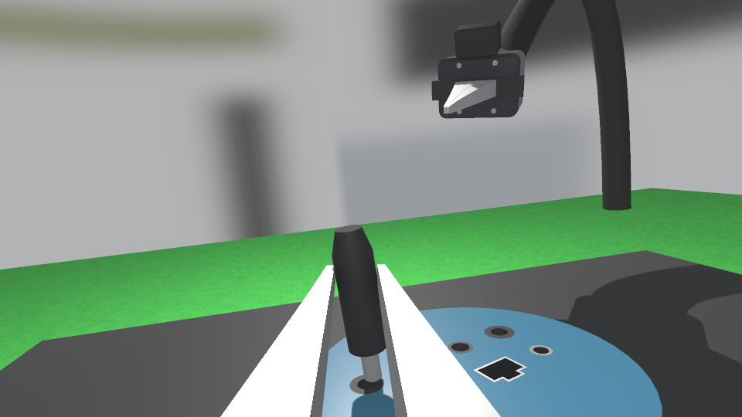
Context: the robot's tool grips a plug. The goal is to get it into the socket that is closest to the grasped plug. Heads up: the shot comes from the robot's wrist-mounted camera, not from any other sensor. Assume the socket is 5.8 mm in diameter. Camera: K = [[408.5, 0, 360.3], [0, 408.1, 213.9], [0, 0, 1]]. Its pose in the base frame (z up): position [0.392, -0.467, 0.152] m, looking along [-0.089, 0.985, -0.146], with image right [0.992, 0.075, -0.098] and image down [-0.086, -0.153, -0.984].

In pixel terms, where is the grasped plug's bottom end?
x=373, y=378
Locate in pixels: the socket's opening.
x=366, y=383
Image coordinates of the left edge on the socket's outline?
x=357, y=384
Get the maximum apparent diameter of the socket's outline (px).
20 px
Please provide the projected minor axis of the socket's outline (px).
11 px
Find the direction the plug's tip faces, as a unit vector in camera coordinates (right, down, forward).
[0.16, 0.97, 0.20]
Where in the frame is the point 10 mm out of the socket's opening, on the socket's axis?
x=363, y=352
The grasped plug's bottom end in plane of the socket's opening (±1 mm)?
yes
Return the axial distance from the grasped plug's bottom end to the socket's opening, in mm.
0 mm
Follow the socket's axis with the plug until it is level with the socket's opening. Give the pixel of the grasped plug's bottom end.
x=373, y=379
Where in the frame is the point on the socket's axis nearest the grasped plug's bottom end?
x=366, y=382
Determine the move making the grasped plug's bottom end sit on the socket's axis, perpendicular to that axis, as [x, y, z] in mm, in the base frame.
[-1.9, -2.2, 0.0]
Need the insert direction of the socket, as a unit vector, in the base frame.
[0.00, 0.00, -1.00]
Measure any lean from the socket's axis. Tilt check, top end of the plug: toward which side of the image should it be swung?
Right
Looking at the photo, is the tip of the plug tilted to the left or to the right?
To the right.
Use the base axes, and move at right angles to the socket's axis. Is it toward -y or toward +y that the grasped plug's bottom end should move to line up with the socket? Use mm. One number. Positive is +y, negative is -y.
-2
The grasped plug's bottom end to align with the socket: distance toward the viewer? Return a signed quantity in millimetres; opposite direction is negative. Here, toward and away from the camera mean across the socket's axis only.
2
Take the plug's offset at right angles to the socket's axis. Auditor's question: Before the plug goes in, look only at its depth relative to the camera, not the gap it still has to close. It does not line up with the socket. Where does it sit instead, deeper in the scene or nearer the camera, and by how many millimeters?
Deeper in the scene, 2 mm
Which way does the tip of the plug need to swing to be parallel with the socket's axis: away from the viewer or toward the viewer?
toward
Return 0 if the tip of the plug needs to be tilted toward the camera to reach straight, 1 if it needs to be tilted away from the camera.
0
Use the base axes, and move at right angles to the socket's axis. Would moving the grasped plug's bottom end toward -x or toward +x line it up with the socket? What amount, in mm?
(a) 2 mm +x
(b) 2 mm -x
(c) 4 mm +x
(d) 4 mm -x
b
